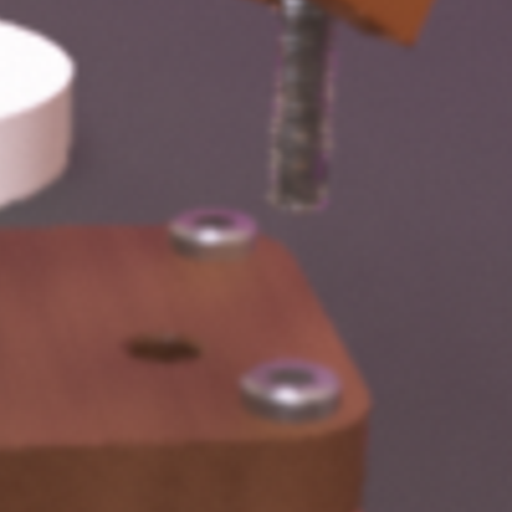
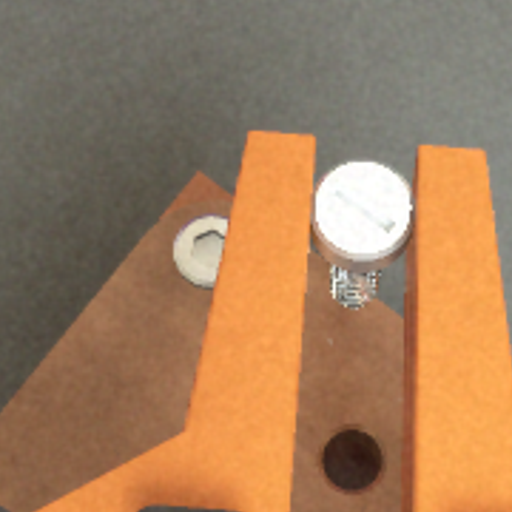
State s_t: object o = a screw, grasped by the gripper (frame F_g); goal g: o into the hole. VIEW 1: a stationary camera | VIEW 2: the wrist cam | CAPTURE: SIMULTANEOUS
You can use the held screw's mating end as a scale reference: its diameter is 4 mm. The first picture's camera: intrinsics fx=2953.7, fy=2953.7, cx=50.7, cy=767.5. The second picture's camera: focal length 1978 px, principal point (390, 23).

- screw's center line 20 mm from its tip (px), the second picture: (361, 216)
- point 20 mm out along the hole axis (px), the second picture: (367, 422)
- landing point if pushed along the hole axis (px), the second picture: (348, 304)
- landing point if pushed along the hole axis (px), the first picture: (292, 301)
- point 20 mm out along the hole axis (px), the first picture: (174, 51)
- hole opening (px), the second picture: (352, 459)
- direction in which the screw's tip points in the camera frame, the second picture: [-0.05, 0.37, 0.93]
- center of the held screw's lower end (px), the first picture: (297, 204)
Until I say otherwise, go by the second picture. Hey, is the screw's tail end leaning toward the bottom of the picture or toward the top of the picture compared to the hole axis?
up
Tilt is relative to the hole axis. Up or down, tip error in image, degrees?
Down 2°
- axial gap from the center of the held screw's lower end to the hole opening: 7.0 mm
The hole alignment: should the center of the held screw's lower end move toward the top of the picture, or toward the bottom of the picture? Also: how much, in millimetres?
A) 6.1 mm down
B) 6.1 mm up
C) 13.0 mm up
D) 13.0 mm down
D
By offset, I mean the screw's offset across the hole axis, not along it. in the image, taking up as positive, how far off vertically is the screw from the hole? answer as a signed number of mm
+13.0 mm
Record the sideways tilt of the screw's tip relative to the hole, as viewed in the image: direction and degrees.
Right, 2°
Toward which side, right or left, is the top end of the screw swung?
left
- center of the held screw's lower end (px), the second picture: (353, 285)
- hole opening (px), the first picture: (164, 346)
